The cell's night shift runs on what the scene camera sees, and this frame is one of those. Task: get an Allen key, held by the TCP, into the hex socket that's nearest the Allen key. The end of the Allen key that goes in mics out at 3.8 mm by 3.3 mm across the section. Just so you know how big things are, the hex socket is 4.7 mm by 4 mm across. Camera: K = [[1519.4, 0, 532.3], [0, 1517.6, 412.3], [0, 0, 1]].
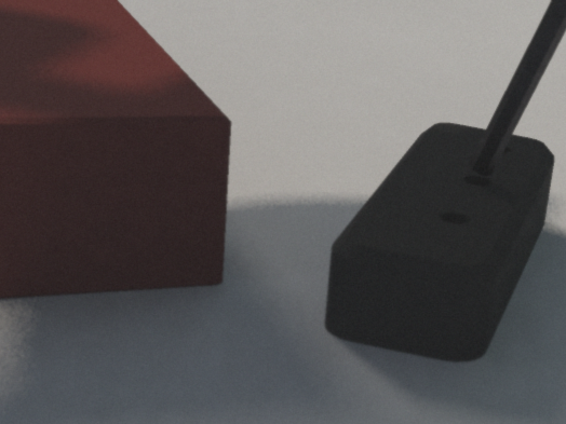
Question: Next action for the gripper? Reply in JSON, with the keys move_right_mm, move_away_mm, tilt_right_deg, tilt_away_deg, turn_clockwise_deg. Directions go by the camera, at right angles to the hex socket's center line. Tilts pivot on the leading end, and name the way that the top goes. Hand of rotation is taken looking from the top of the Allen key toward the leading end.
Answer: {"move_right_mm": 0.0, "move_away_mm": 0.0, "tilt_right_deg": -18, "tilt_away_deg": 3, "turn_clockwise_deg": 0}
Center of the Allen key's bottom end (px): (479, 170)
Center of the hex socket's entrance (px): (477, 180)
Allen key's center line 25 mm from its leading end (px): (556, 20)
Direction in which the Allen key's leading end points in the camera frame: [-0.44, 0.76, 0.47]
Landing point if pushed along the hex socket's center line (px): (478, 180)
